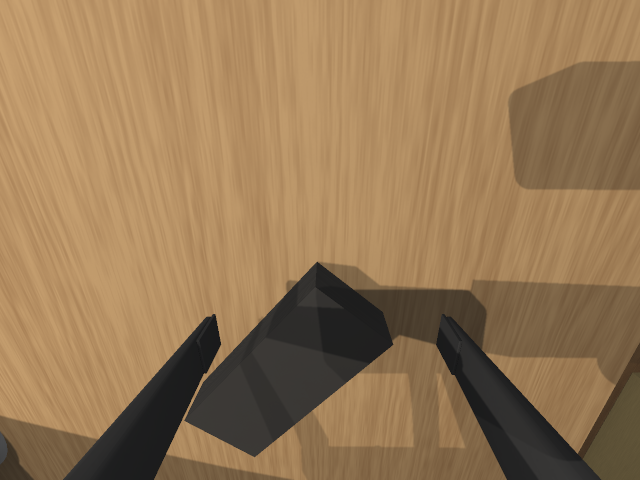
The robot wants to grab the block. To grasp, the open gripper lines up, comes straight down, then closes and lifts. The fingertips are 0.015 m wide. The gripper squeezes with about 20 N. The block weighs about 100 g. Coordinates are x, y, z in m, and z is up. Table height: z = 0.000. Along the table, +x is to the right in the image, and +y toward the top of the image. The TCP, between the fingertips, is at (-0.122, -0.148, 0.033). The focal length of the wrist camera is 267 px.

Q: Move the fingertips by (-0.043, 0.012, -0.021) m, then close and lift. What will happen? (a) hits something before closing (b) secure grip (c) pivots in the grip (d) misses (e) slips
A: a
